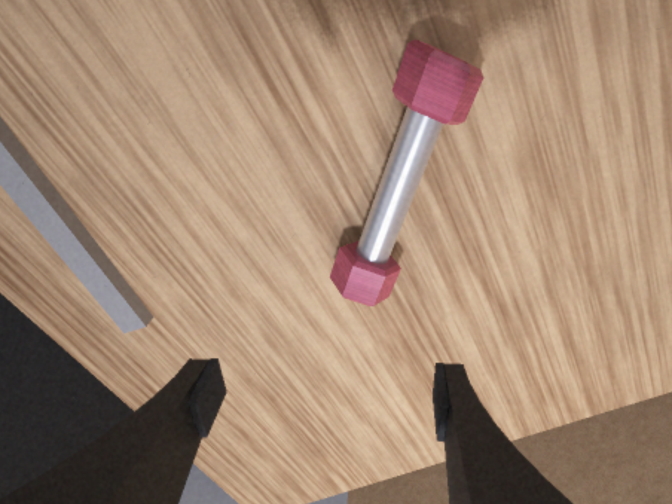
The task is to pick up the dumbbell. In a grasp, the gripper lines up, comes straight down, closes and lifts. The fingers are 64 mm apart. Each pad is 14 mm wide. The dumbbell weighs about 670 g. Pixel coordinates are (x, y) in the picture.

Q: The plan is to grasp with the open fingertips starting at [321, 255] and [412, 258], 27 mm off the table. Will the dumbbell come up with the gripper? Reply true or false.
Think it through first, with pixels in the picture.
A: Way in: clear.
The fingers overlap it by 14 mm from their tips.
They meet a corner or a slope.
That's too steep for friction to hold.
Answer: false
